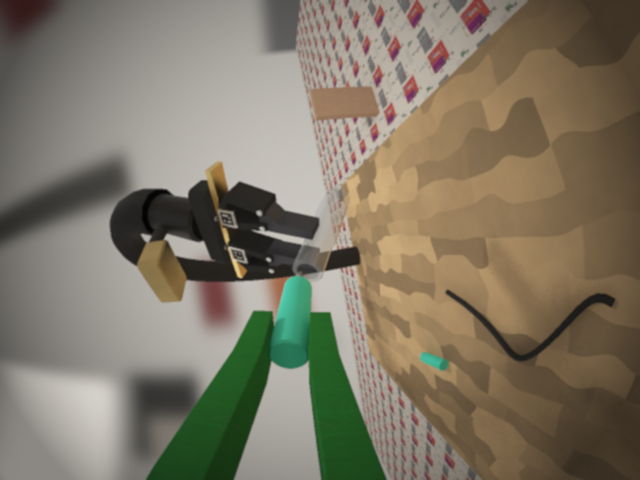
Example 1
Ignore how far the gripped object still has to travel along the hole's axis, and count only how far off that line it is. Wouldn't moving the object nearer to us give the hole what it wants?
Yes
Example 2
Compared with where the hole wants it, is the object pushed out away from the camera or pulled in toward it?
Pushed out
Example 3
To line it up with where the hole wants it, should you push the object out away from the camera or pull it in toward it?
Pull in
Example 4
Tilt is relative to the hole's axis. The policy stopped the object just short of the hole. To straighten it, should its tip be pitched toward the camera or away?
Its tip should be pitched toward the camera.
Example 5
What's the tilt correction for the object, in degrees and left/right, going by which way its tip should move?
7° right
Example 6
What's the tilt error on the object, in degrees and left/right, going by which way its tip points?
7° left
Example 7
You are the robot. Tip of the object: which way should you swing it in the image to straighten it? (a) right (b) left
a
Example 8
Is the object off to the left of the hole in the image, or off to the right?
It's off to the left.
